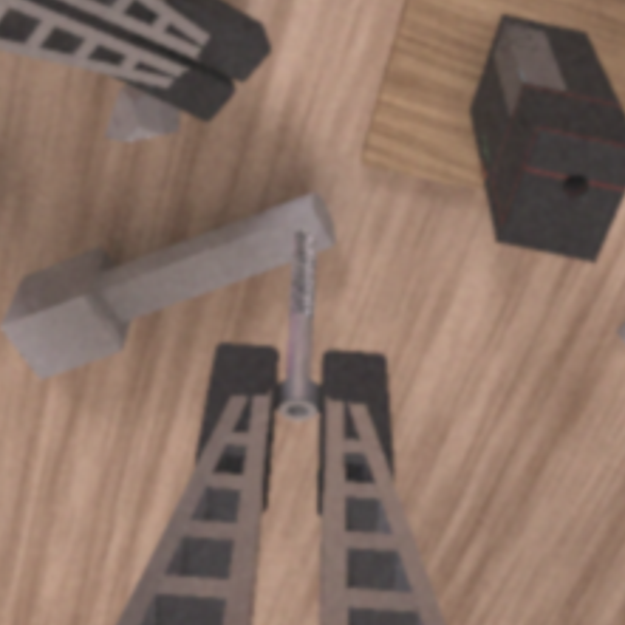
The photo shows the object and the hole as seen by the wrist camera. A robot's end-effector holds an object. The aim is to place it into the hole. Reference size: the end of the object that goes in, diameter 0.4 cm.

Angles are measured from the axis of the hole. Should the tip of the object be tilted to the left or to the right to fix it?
The tip should be tilted to the left.
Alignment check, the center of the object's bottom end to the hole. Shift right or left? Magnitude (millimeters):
right, 45 mm
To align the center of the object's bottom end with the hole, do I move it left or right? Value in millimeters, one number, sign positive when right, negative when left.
45
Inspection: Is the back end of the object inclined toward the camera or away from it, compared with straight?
The back end is inclined 14.1° away from the camera.
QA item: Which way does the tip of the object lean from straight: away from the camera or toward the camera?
The tip leans 14.1° toward the camera.
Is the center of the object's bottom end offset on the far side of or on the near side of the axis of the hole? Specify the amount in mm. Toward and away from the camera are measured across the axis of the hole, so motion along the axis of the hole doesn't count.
far side, 1 mm
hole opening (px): (575, 185)
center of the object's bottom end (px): (305, 236)
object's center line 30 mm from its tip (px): (298, 404)
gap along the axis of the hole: 5 mm
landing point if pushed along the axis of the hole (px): (306, 217)
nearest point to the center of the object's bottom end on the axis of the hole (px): (582, 203)
